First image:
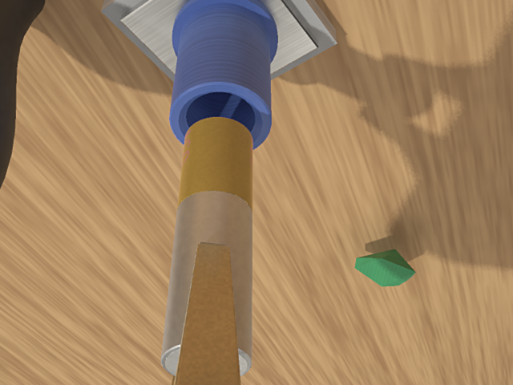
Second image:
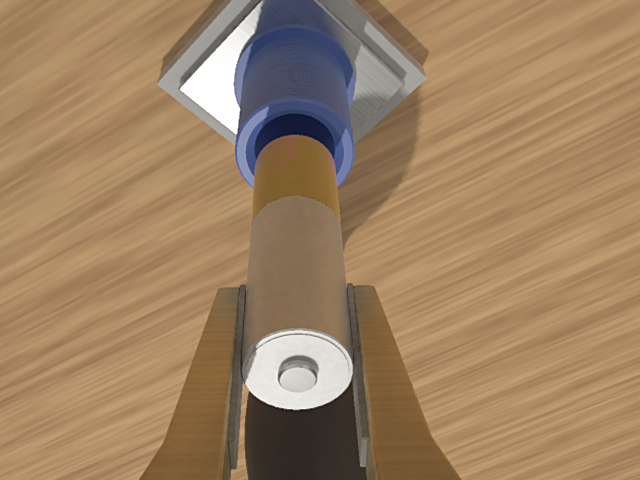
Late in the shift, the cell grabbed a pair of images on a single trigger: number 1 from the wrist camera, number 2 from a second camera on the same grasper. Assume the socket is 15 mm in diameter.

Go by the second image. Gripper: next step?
It's lined up and straight, so push it straight in.
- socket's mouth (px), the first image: [220, 123]
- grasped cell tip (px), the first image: [219, 141]
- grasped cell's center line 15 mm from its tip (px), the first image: [215, 195]
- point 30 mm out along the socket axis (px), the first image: [214, 235]
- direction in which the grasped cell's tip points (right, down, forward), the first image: [0.00, -0.76, 0.65]
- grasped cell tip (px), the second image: [295, 169]
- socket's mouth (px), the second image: [294, 154]
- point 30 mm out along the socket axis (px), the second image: [295, 251]
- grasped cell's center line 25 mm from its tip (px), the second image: [296, 253]
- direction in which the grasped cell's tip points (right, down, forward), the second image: [-0.03, -0.58, 0.81]
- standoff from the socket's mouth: 5 mm
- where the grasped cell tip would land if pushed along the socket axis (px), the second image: [294, 154]
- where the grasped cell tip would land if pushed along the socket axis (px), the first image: [220, 123]
